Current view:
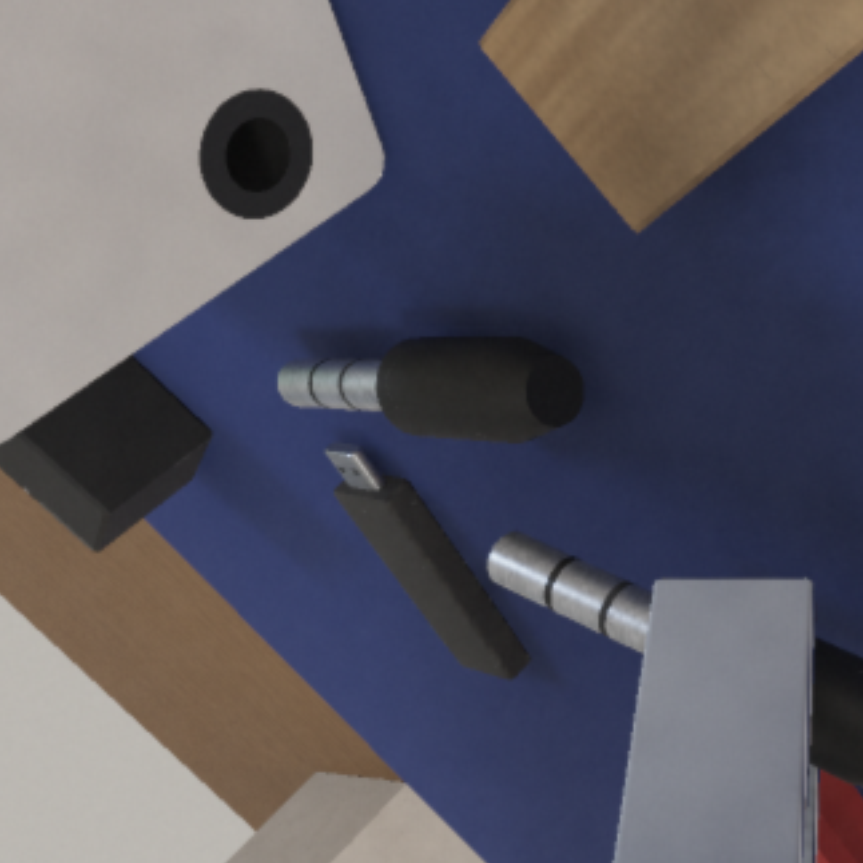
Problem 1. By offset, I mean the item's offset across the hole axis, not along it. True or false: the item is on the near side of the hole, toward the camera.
False

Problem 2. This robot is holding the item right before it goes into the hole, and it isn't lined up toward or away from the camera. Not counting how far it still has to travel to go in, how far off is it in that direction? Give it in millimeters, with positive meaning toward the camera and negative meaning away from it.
-34 mm

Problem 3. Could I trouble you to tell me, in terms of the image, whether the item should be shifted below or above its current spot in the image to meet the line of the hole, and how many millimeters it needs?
Above, 27 mm

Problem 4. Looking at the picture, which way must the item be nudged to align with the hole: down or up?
Up

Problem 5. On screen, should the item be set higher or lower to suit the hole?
higher
